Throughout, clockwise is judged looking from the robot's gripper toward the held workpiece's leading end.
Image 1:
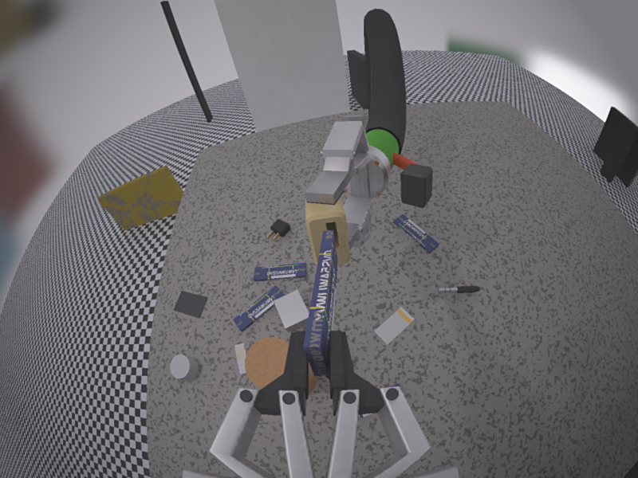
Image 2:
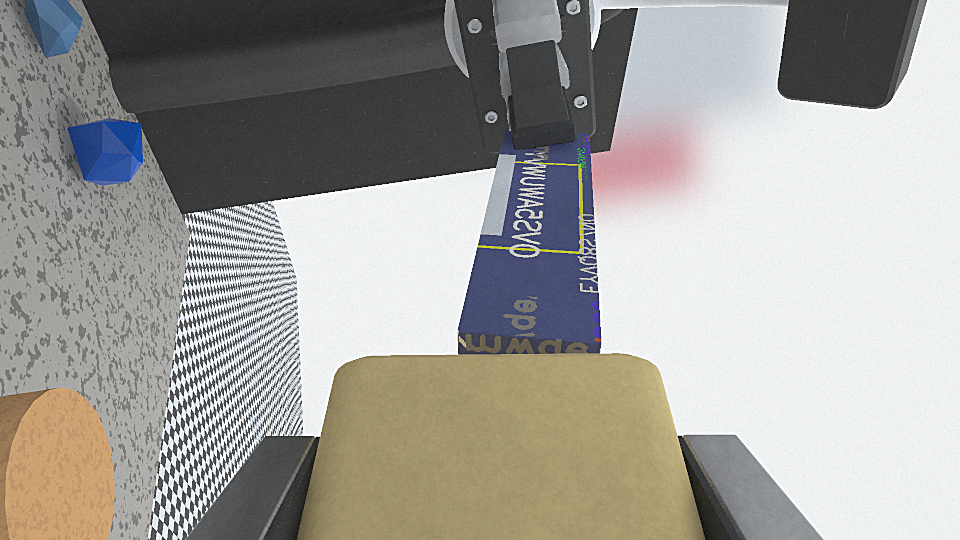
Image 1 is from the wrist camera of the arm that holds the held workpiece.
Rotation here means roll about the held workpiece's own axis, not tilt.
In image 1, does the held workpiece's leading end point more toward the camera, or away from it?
Away
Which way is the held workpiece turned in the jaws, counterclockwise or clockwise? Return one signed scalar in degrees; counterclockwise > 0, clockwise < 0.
+9
